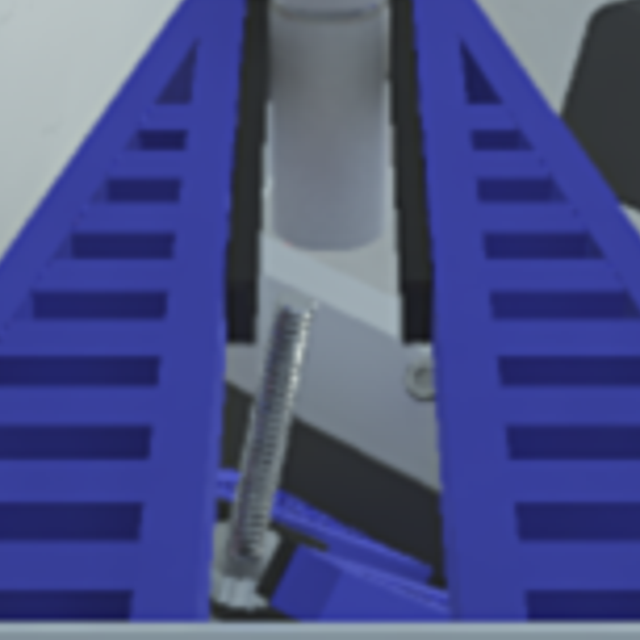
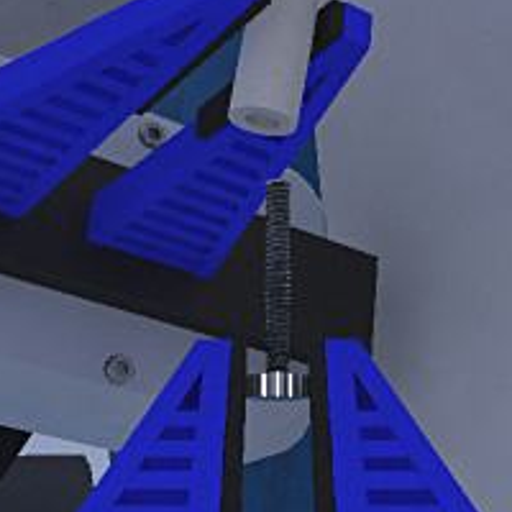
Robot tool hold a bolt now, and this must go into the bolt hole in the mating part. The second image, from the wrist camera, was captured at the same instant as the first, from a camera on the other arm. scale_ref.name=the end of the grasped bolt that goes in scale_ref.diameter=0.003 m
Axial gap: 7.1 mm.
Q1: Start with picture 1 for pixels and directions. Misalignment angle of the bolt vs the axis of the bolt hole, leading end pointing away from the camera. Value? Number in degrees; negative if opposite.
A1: -1
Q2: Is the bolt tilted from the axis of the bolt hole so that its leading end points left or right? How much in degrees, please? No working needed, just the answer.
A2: 11° right
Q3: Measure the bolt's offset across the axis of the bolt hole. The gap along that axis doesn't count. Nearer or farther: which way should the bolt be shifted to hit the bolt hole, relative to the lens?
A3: Nearer
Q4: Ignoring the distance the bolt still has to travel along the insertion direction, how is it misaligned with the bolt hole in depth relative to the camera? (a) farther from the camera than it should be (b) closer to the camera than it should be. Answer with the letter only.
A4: a
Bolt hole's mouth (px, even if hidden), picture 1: [328, 224]
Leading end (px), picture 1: [295, 299]
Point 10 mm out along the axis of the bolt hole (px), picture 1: [328, 349]
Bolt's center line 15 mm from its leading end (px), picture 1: [259, 472]
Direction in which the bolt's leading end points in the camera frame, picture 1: [0.19, -0.92, -0.35]
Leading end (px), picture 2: [277, 181]
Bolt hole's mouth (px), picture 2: [262, 121]
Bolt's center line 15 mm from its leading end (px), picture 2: [277, 312]
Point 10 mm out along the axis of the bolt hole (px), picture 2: [247, 203]
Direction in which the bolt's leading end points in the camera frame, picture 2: [0.00, -0.99, 0.14]
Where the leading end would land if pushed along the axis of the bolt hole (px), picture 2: [288, 124]
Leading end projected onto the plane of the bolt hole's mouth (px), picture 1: [295, 211]
